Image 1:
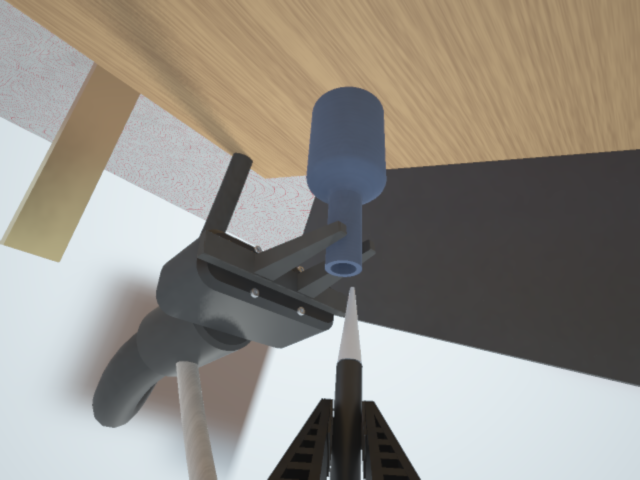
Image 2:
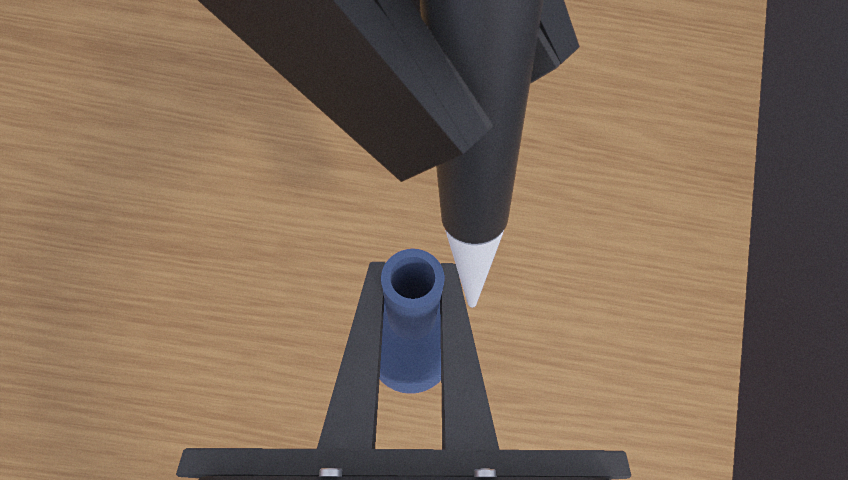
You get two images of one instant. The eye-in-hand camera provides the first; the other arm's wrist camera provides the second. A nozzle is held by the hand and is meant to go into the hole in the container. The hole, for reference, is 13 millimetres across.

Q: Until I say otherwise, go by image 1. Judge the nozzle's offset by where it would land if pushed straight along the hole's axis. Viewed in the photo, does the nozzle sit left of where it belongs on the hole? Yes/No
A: No
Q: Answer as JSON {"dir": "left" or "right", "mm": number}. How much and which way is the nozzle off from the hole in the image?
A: {"dir": "right", "mm": 4.8}
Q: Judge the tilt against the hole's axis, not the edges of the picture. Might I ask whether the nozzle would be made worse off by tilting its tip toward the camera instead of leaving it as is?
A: No
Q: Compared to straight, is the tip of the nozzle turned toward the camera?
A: No
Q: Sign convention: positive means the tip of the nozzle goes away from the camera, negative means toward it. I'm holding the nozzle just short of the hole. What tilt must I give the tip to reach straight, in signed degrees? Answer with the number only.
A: -9
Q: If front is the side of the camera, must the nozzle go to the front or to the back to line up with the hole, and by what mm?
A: To the front, 17.8 mm.
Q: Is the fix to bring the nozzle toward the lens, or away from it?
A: Toward the lens, 17.8 mm.
